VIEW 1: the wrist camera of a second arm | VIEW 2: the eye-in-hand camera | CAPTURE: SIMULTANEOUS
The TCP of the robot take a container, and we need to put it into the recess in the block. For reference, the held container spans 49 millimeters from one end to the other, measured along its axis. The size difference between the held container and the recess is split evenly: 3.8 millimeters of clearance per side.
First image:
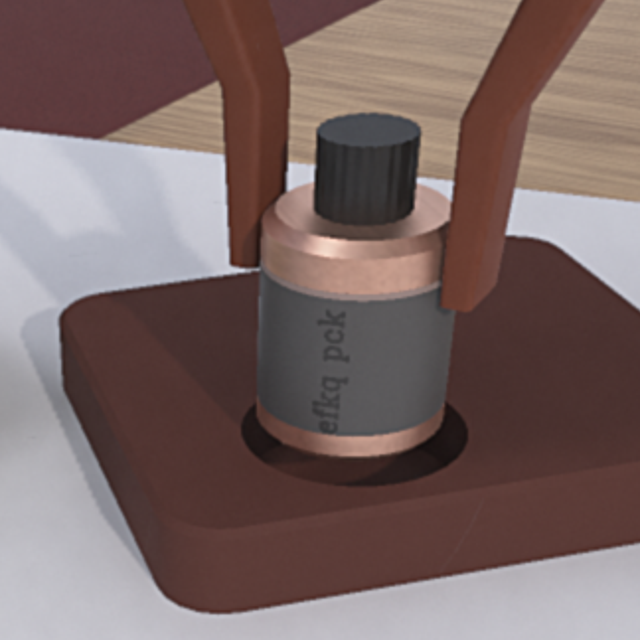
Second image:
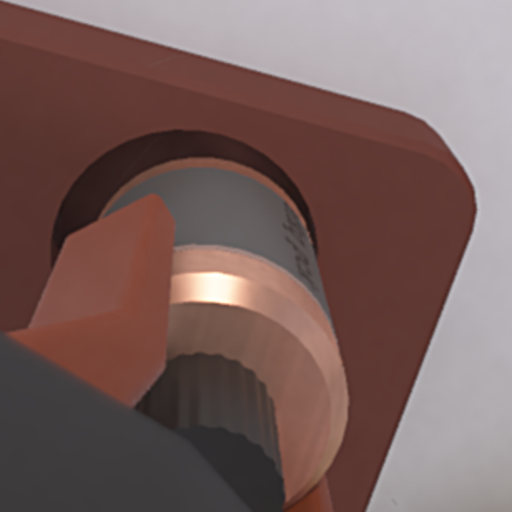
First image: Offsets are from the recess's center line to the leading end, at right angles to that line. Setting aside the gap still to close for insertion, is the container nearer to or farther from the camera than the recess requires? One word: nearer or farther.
nearer
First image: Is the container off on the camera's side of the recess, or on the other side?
the camera's side
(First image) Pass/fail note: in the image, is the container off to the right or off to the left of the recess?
Off to the left
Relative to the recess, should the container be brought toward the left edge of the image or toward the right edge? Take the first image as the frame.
It should be brought toward the right edge.
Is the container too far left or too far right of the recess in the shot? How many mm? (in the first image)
Left, 1 mm
